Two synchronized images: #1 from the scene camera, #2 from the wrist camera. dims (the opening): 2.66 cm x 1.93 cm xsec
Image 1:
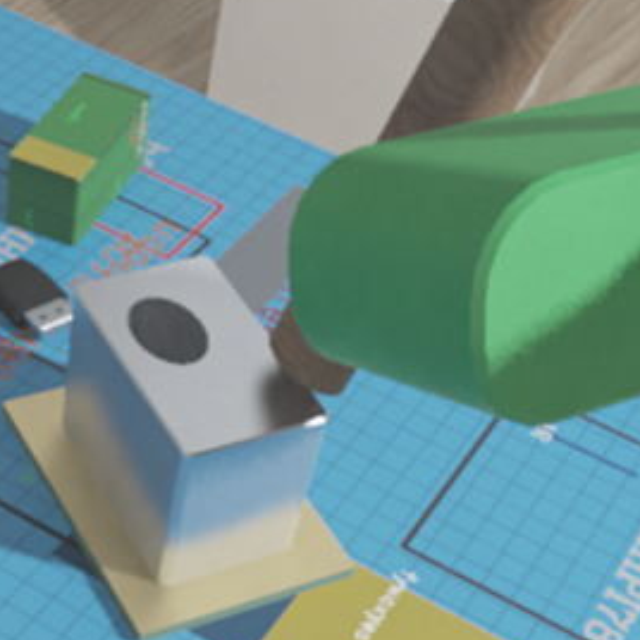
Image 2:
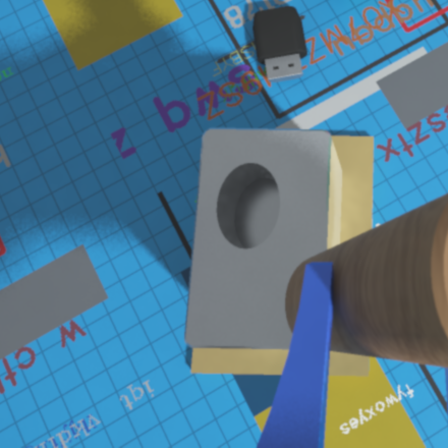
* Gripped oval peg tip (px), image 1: [303, 367]
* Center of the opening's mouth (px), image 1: [168, 330]
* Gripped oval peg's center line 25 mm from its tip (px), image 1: [354, 279]
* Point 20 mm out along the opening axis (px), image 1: [178, 264]
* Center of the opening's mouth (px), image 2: [248, 205]
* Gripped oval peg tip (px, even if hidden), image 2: [316, 301]
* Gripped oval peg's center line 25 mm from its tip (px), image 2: [340, 298]
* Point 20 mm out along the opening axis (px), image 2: [231, 192]
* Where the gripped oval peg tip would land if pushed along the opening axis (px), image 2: [318, 302]
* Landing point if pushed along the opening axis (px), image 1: [299, 382]
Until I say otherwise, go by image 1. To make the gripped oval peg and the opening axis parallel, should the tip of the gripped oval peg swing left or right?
Right
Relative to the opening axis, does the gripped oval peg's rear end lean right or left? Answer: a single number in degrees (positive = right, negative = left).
15
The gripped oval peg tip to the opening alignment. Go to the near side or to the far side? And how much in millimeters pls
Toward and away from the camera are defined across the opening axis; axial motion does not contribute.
Far side, 9.7 mm
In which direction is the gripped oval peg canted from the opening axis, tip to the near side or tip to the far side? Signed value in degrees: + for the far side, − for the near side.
-14
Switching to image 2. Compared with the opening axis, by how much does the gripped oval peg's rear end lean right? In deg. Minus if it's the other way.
20
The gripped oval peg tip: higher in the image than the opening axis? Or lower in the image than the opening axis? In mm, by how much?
Lower, 28.8 mm
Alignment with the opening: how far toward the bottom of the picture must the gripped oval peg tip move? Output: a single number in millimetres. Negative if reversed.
-28.8
